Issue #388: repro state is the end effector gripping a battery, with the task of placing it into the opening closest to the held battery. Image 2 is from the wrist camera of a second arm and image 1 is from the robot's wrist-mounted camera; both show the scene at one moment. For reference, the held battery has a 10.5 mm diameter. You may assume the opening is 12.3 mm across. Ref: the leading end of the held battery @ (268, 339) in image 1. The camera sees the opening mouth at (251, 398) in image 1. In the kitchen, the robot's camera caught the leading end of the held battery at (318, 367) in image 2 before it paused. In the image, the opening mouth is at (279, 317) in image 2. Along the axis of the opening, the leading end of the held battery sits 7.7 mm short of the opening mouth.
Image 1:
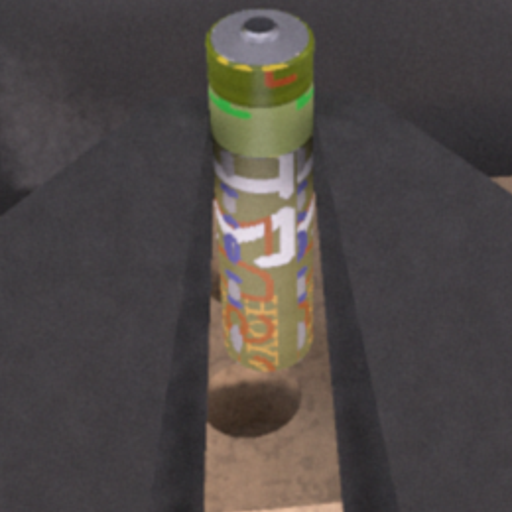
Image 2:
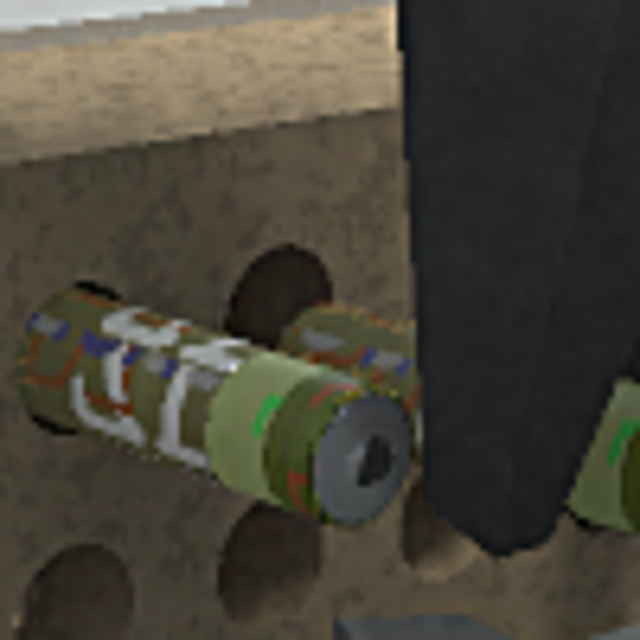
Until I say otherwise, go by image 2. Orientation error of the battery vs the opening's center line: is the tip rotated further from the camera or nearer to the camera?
Further

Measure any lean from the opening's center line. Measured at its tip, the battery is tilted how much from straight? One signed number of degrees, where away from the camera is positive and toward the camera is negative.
+4°

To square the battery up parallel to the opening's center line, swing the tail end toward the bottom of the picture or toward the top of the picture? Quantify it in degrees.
Down, 1 degree

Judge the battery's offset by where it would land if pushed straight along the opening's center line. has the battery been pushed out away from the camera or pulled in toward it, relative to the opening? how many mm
pulled in toward the camera, 2 mm

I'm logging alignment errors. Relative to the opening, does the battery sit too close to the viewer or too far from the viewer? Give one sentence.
It sits too close to the viewer.

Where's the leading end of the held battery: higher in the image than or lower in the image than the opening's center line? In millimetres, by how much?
Lower, 3 mm

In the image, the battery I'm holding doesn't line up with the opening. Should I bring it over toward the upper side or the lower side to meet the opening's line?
upper

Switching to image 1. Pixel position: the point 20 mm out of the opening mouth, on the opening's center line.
(236, 277)

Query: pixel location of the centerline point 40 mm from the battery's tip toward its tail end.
(260, 69)

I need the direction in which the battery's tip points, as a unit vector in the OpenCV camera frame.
[-0.05, 0.79, 0.61]

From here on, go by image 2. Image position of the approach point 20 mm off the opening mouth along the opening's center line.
(452, 371)

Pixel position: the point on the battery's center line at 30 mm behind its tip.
(581, 443)

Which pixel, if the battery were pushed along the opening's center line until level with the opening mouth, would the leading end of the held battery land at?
(255, 346)

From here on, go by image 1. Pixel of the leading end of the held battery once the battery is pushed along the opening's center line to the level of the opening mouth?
(273, 383)
